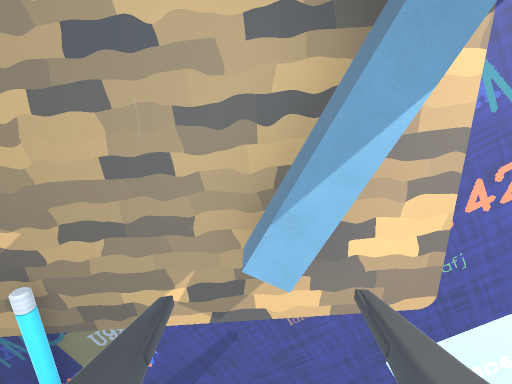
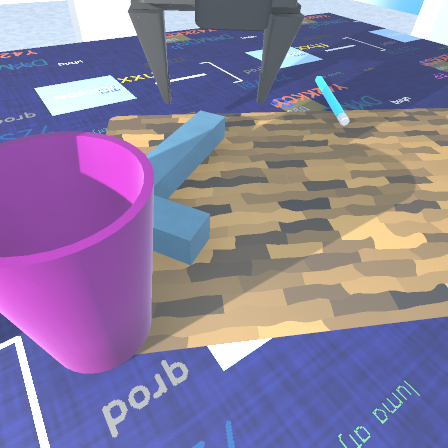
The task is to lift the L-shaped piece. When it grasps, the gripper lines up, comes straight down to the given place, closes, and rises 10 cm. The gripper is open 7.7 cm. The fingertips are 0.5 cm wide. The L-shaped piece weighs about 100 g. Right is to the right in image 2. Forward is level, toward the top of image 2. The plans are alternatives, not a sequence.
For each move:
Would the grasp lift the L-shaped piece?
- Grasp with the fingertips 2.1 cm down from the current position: No.
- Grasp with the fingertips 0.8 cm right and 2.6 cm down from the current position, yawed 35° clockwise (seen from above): No.
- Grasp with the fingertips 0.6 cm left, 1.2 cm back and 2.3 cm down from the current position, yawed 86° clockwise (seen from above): No.
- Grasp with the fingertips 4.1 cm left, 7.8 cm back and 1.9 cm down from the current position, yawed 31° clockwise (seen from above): Yes.
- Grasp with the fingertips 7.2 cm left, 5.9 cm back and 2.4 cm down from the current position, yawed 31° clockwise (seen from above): No.
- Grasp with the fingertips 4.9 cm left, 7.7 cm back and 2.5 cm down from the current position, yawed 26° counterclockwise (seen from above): No.
